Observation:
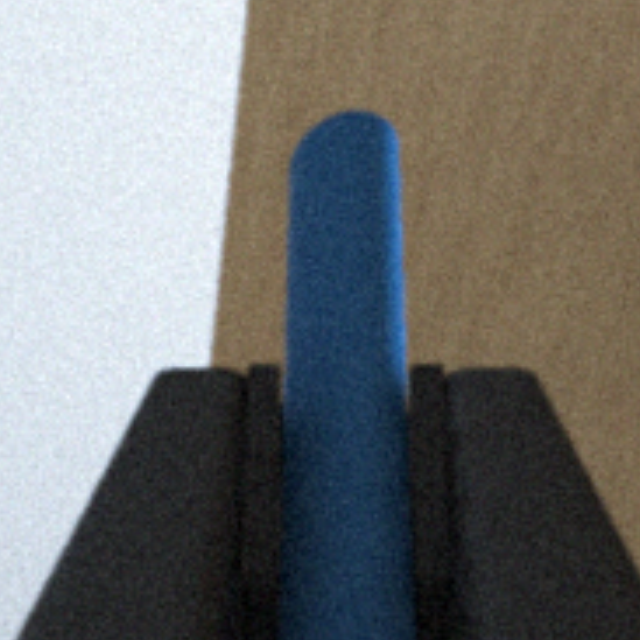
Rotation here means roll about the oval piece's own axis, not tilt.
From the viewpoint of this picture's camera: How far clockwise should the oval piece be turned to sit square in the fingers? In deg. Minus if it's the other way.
-24

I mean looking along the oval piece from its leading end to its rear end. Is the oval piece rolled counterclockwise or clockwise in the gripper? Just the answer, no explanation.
Counterclockwise

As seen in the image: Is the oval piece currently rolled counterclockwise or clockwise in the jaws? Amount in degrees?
Clockwise, 24 degrees

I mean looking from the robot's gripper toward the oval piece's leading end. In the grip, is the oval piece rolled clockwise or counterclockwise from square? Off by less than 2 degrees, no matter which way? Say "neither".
Clockwise
